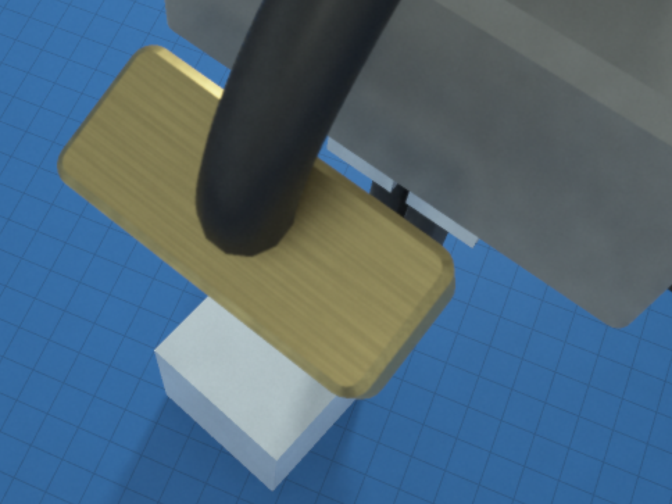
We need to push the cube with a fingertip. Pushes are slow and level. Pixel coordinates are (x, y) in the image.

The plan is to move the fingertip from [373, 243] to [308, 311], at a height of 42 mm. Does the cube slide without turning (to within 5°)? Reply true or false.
true
